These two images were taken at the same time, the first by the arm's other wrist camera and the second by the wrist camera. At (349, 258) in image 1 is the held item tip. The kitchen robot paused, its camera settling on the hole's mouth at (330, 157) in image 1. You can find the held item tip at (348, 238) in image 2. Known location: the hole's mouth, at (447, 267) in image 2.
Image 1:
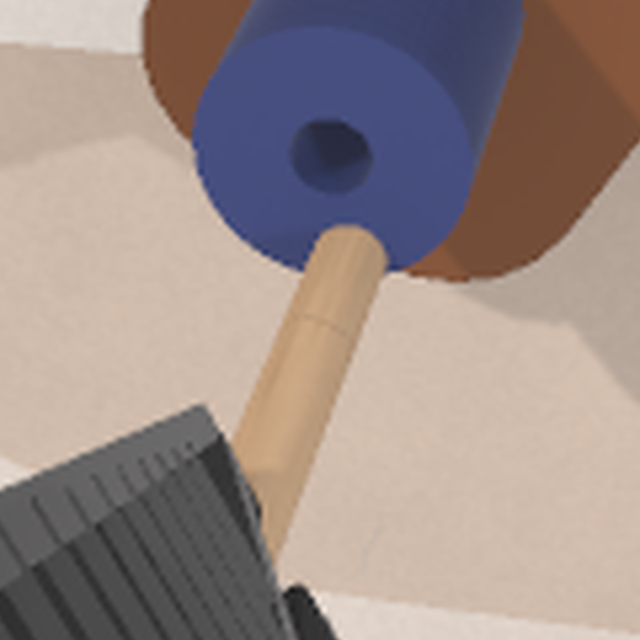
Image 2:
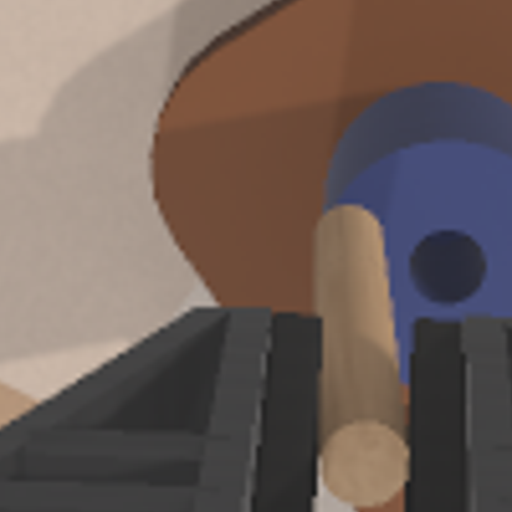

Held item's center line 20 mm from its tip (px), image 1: (275, 445)
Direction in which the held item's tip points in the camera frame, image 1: [0.20, -0.51, 0.84]
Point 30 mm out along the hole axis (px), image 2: (462, 423)
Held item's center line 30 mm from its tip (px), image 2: (360, 408)
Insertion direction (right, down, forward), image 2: [-0.03, -0.23, 0.97]
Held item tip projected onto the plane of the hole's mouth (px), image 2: (348, 237)
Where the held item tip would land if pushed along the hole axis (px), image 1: (350, 256)
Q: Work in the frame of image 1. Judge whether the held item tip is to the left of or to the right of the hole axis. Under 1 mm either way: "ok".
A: Right
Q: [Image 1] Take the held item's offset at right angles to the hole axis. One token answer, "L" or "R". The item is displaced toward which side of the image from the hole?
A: R
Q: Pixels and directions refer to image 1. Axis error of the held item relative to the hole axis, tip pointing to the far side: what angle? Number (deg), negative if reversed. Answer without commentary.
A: 3
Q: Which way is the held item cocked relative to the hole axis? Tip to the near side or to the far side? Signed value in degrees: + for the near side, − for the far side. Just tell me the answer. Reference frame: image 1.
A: -3
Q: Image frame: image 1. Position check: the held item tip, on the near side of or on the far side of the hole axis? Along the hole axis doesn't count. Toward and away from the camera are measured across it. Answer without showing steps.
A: Far side
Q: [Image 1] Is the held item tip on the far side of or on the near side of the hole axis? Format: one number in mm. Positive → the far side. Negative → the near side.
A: 6
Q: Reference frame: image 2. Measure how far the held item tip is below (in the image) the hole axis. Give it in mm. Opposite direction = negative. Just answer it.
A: -2
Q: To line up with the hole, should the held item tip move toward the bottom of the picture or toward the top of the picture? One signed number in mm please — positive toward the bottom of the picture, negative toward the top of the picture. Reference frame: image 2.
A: 2
